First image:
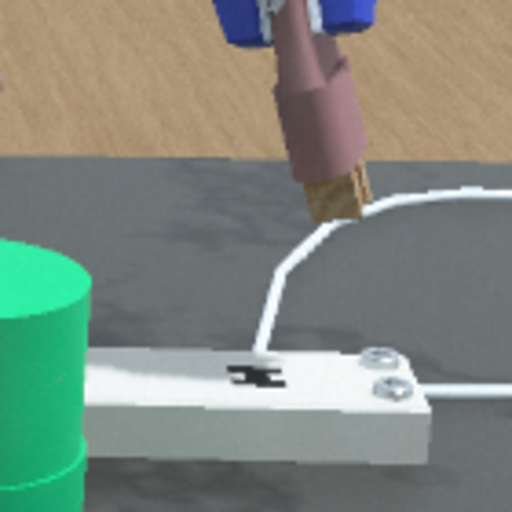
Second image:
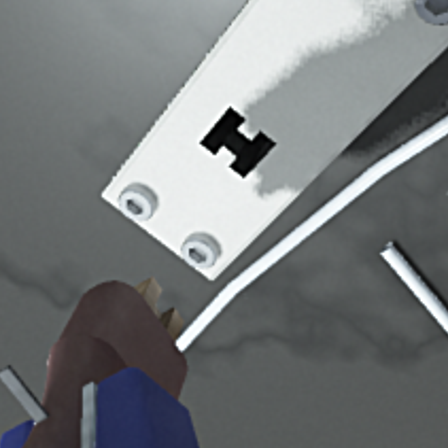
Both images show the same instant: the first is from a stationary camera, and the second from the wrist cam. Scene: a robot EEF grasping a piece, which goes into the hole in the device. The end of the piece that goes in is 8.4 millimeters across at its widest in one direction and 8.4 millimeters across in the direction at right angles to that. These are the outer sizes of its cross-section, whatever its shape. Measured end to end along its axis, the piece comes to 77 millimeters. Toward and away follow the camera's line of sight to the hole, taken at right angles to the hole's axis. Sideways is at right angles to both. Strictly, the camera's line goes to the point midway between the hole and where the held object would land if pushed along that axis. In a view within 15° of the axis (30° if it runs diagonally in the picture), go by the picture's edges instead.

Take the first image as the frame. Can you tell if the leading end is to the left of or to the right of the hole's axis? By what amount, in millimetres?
Right, 11.8 mm
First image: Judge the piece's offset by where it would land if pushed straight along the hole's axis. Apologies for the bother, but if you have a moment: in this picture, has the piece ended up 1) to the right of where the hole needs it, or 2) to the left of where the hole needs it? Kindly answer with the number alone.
1
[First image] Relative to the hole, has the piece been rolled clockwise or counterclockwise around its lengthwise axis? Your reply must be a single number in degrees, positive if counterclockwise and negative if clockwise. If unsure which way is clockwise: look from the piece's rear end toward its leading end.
-20.3
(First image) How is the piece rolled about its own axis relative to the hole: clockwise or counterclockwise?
Clockwise
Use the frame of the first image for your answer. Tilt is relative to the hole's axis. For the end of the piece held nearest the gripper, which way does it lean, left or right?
left
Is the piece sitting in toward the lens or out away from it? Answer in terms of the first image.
out
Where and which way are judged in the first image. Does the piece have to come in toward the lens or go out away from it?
in
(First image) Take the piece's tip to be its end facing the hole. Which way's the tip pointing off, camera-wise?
Away from the camera.
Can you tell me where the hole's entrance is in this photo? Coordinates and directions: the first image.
[256, 376]
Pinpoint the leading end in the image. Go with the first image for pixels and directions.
[342, 212]
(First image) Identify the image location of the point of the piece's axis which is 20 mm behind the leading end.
[316, 98]
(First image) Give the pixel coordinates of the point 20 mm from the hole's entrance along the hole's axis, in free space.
[265, 261]
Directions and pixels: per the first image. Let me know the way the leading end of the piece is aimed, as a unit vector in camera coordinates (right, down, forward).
[0.23, 0.93, 0.29]
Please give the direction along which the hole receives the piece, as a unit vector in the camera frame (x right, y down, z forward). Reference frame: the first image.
[-0.06, 0.95, 0.29]
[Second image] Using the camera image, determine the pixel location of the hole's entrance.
[237, 143]
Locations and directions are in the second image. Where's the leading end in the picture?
[146, 309]
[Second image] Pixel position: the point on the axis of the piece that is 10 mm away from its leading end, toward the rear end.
[131, 342]
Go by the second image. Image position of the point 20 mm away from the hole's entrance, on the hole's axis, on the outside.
[192, 219]
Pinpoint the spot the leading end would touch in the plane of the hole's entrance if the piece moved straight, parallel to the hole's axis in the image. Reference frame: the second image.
[209, 201]
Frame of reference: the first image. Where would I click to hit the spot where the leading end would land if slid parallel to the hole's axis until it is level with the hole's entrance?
[328, 372]
